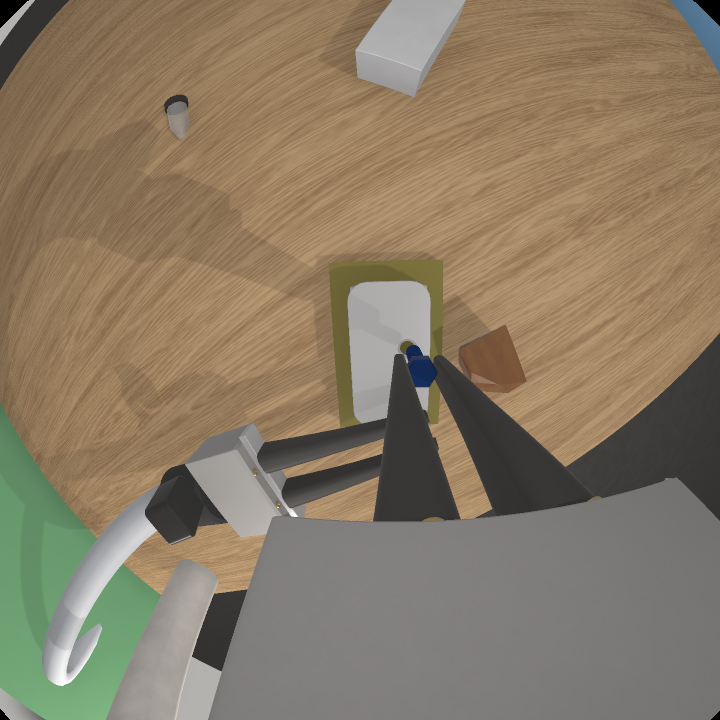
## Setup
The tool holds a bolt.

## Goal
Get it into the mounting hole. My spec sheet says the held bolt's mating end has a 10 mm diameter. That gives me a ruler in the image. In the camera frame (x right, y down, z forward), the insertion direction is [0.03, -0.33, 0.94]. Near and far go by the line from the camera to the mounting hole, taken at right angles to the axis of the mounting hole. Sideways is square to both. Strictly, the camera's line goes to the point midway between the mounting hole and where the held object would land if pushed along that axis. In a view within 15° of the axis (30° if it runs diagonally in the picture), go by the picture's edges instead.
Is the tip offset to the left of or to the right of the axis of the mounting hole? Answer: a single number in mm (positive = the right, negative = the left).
+2.6

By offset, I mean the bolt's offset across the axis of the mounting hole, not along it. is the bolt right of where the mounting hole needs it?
yes
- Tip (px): [413, 351]
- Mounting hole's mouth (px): [407, 348]
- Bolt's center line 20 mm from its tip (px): [416, 361]
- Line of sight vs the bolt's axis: 17°
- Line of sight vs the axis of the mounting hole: 17°
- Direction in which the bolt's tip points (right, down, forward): [0.05, -0.33, 0.94]
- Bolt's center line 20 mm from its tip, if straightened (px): [417, 361]
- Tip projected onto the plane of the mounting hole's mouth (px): [410, 346]
